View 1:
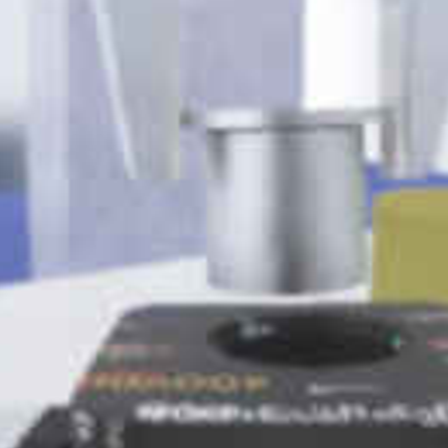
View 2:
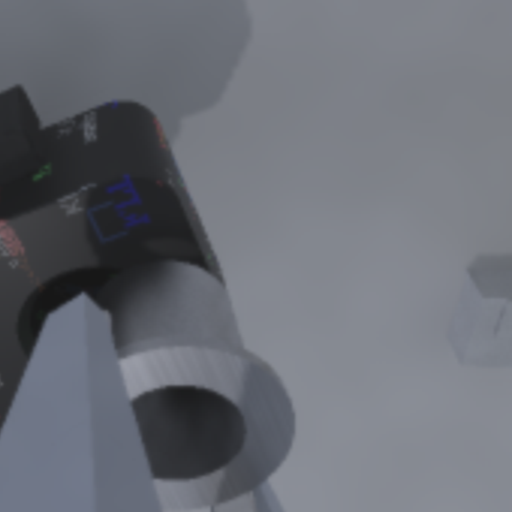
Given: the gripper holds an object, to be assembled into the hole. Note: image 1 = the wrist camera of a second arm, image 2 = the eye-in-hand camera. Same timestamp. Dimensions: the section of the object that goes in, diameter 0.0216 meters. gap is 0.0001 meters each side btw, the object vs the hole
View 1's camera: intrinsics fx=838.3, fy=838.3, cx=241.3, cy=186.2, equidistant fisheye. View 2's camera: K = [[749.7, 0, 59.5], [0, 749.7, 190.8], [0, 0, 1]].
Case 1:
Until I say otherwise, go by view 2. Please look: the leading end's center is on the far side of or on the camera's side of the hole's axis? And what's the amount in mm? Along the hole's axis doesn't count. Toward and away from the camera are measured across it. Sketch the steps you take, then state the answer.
View 2: leading end at (161, 318), hole at (96, 329)
View 1: leading end at (287, 278), hole at (311, 337)
Let g be the gap along the axis, d the offset away from view 2's camera, and s the offset to the right in view 2
s ≈ 10.3 mm
In view 2 it looks -1.1 mm out along the axis: 0.67 g + 0.74 d - 0.05 s = -1.1
In view 1 it looks 7.8 mm out along the axis: 0.97 g - 0.05 d + 0.25 s = 7.8
Solving: g = 5.1 mm, d = -5.4 mm
Final answer: 5.4 mm to the camera's side

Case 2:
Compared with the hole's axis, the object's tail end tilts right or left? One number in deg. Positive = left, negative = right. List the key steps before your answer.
Leading end at (161, 318)
20 mm back along its center line: (175, 419)
If it were straight, that would be at (179, 422)
The difference has a component of 3.2 px left
At about 7.81 px/mm, that's 3.2 / 7.81 = 0.4 mm
Its tail end leans asin(0.4 / 20) = 1° that way, so its leading end points right
Final answer: 1

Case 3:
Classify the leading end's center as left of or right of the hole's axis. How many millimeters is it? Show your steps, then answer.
Leading end at (161, 318), hole at (96, 329)
Gap along the axis ≈ 5.2 mm
Pushed straight in, it lands at (157, 296)
Its miss has a component of 64.4 px right
Scale that way ≈ 6.26 px/mm
Offset = 64.4 / 6.26 = 10.3 mm
Final answer: 10.3 mm right

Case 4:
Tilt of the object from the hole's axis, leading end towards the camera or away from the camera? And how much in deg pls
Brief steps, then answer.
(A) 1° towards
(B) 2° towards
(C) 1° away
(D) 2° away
Leading end at (161, 318)
20 mm back along its center line: (175, 419)
If it were straight, that would be at (179, 422)
The difference has a component of 3.3 px towards the camera
At about 5.34 px/mm, that's 3.3 / 5.34 = 0.6 mm
Its tail end leans asin(0.6 / 20) = 2° that way, so its leading end points away from the camera
Final answer: D
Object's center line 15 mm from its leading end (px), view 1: (284, 166)
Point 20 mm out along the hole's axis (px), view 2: (102, 426)
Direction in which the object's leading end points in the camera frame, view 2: [0.02, -0.50, 0.87]
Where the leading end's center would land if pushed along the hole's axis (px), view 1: (287, 316)

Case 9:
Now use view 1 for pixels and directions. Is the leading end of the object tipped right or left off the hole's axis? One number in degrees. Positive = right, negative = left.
2
